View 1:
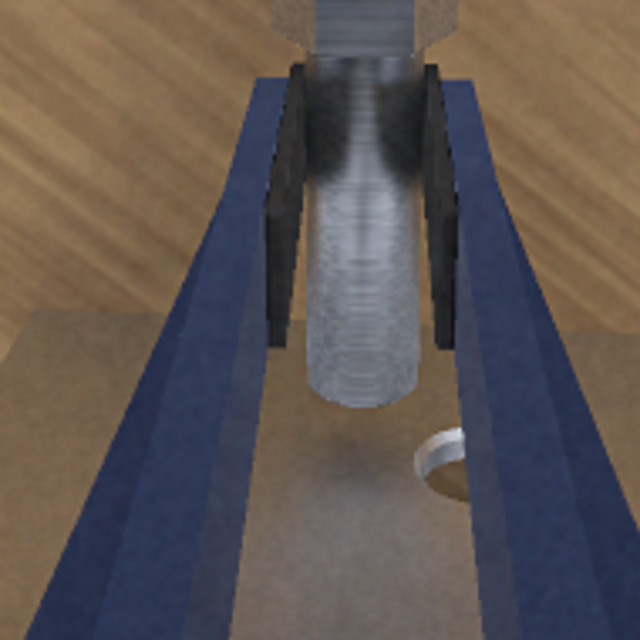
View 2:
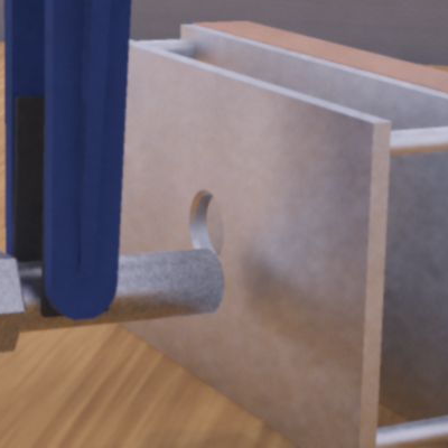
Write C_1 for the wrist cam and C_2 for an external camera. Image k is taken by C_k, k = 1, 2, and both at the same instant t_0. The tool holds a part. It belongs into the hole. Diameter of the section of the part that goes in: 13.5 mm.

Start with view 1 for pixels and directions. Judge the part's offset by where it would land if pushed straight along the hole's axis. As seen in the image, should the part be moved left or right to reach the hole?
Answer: Right
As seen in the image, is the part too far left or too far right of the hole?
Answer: Too far left
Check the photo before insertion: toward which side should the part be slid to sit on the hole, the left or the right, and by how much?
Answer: The right, 15 mm
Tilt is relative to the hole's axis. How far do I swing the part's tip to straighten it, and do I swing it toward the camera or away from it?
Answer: 1.6°, toward the camera
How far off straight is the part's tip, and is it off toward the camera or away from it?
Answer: 1.6°, away from the camera
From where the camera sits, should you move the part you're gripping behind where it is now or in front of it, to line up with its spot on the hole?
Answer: In front
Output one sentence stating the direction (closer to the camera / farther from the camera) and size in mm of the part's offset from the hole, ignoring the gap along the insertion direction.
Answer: The part is 7 mm farther from the camera.
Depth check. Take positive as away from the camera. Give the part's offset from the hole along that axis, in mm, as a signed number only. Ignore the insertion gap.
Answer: +7
